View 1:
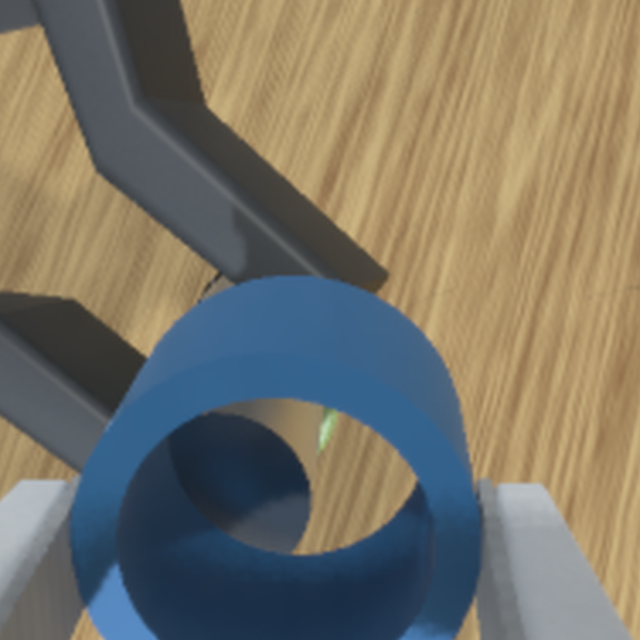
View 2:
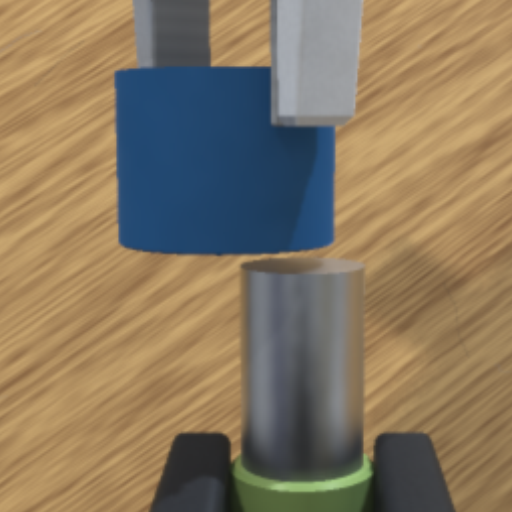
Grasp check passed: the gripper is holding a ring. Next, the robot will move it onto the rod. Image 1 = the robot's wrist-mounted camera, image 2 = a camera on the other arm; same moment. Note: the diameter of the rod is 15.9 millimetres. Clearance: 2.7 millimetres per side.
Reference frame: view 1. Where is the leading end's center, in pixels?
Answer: (296, 436)
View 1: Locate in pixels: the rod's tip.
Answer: (219, 499)
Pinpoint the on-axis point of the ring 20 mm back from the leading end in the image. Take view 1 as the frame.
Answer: (278, 540)
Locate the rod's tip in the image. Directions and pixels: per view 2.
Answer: (302, 265)
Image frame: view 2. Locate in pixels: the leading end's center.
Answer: (227, 242)
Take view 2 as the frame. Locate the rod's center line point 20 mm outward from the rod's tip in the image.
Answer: (302, 105)
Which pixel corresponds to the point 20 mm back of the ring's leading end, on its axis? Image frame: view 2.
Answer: (225, 83)
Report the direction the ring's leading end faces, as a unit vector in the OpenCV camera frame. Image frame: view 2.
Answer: [0.00, 0.99, 0.12]
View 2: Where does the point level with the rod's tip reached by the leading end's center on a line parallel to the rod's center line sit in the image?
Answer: (227, 263)
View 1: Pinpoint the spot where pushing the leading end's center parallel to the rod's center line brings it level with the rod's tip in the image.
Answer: (298, 425)
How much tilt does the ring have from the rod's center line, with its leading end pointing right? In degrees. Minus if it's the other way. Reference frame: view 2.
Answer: 0
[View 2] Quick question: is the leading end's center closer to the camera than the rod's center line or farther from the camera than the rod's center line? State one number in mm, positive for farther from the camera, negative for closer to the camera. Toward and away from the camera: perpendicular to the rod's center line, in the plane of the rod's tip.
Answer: 2
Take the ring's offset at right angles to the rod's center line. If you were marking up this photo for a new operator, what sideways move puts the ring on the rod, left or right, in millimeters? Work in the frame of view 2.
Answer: Right, 10 mm
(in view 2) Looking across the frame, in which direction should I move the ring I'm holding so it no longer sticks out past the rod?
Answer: To the right.
